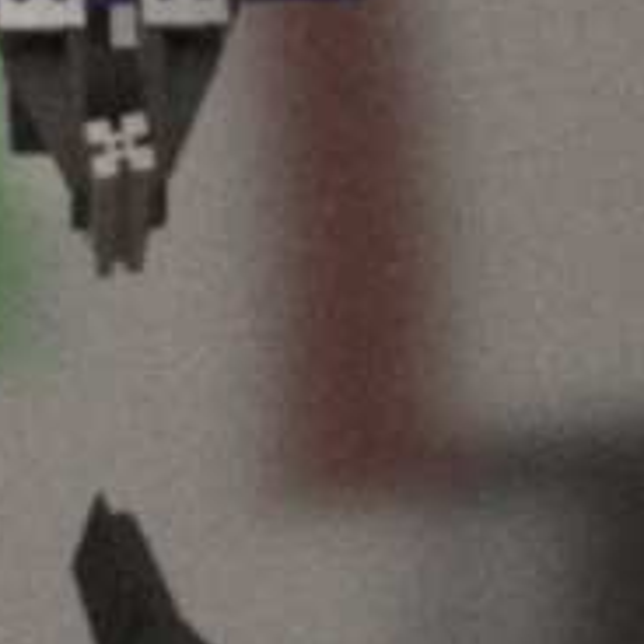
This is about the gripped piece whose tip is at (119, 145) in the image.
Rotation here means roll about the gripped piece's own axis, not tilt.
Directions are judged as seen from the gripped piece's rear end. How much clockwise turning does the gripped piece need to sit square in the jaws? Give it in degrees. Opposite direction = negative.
-9
